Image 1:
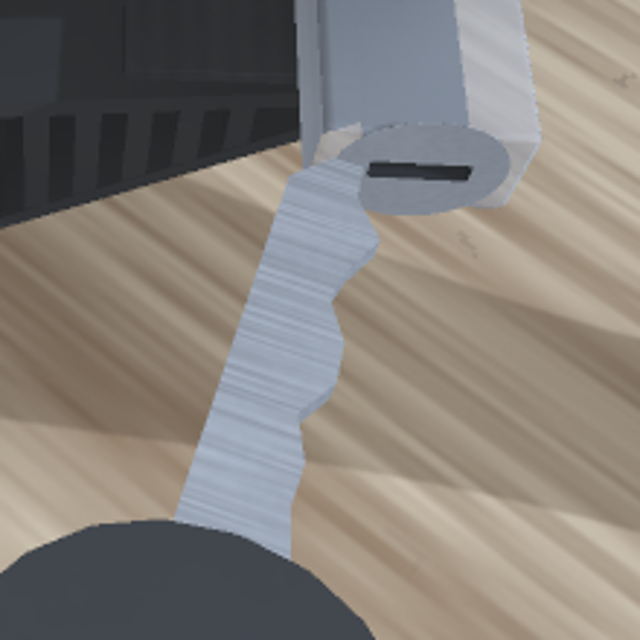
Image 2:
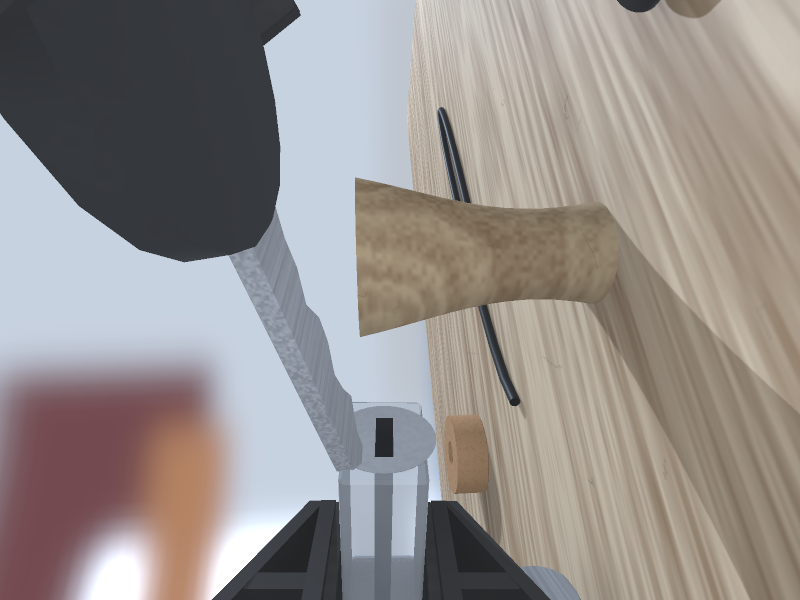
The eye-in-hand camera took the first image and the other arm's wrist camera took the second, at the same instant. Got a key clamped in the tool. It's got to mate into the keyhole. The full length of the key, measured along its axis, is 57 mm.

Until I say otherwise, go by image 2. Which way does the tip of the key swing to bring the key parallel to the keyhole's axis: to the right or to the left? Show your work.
Tip at (354, 455)
30 mm back along its center line: (257, 233)
If it were straight, that would be at (349, 188)
The difference has a component of 79.5 px to the left
At about 12.35 px/mm, that's 79.5 / 12.35 = 6.4 mm
Its tail end leans asin(6.4 / 30) = 12° that way, so its tip points to the right
Answer: left
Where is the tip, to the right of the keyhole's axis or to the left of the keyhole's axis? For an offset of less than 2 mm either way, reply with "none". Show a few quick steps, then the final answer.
Tip at (354, 455), keyhole at (384, 436)
Gap along the axis ≈ 2.5 mm
Pushed straight in, it lands at (354, 471)
Its miss has a component of 29.7 px to the left
Scale that way ≈ 8.18 px/mm
Offset = 29.7 / 8.18 = 3.6 mm
Answer: left
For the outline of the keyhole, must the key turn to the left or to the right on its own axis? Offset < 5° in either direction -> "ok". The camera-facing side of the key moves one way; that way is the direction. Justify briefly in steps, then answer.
Across its tip, its midline runs from (346, 455) to (362, 454)
Matched to the keyhole, that would run from (346, 456) to (362, 453)
So it's rolled about 2° to the left
Answer: ok
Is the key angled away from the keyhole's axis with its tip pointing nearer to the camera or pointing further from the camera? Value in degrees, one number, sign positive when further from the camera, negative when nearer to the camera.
17
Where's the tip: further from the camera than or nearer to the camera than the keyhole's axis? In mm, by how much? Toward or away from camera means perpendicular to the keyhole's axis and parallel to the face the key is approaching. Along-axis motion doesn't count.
nearer, 6.3 mm
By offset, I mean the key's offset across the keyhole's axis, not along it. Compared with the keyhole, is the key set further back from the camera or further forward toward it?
Further forward
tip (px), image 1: (345, 171)
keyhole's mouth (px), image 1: (419, 171)
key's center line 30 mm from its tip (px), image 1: (237, 533)
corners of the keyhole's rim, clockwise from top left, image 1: (371, 160), (474, 166), (466, 181), (364, 176)
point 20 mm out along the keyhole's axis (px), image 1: (444, 427)
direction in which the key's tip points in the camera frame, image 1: [0.28, -0.66, 0.70]
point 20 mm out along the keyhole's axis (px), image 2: (386, 291)
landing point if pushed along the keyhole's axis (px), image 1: (343, 142)
